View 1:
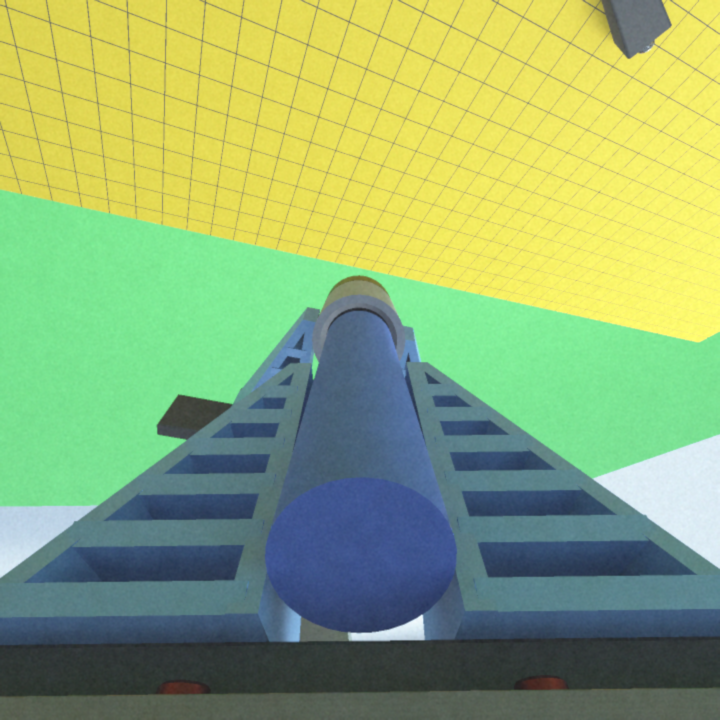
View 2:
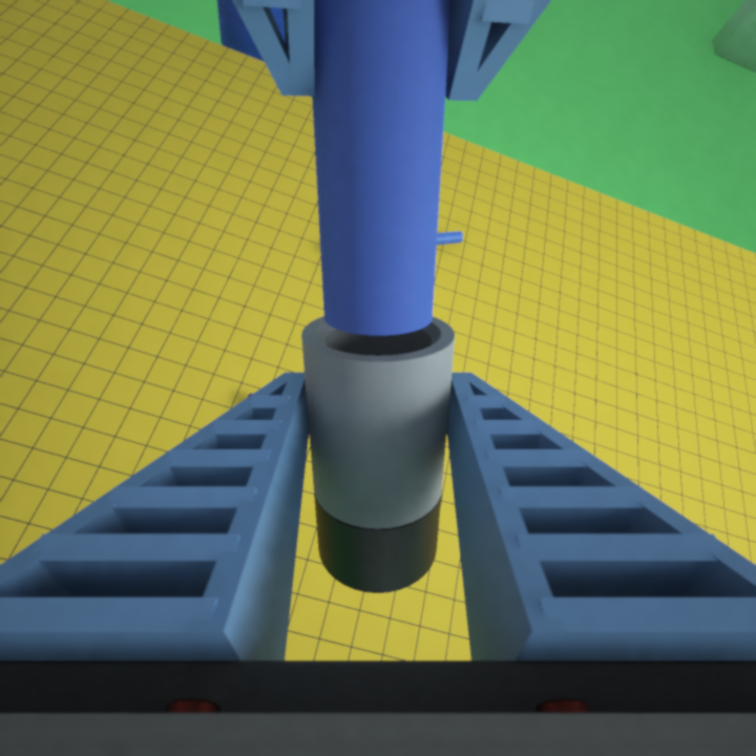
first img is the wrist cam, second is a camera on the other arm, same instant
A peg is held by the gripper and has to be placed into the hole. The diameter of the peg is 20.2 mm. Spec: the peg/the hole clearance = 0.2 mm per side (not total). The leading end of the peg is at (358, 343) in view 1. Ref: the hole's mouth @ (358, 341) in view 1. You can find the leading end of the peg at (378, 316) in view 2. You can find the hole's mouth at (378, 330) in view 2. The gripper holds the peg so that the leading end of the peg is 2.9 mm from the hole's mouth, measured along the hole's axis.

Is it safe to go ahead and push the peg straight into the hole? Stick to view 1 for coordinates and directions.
Yes. It's lined up and straight, so guide it straight in.

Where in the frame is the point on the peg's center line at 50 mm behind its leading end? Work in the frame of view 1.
(359, 412)

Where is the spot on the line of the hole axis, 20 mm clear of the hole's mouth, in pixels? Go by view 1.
(358, 360)

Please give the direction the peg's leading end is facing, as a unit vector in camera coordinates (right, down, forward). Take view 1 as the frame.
[-0.01, -0.30, 0.95]

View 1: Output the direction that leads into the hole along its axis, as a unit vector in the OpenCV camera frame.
[-0.01, -0.30, 0.95]

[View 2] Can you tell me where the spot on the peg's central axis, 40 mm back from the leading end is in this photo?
(378, 56)

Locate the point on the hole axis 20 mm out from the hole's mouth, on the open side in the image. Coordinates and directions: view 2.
(378, 220)

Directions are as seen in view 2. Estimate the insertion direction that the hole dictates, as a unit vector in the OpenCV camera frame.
[0.00, 0.90, 0.44]

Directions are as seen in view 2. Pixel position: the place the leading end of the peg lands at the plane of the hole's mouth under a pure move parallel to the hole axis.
(378, 330)

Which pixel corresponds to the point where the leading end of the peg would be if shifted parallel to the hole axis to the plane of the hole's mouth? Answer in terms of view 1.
(358, 341)
